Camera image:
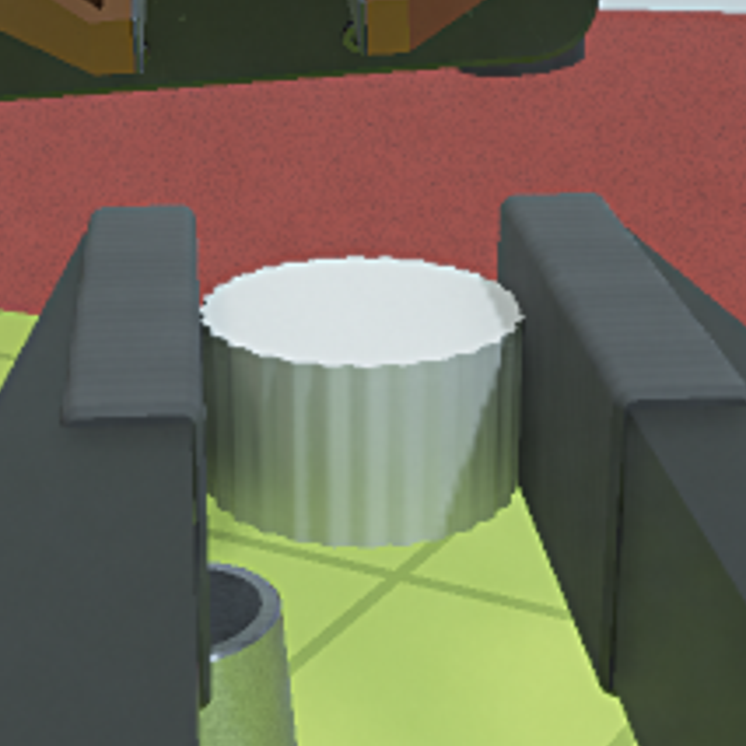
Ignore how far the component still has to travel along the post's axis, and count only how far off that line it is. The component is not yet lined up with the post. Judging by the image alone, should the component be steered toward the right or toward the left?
Toward the left
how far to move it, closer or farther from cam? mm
farther, 1 mm
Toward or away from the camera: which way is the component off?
Toward the camera
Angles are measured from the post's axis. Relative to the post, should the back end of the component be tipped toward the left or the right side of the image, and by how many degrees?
Toward the left side, 5 degrees
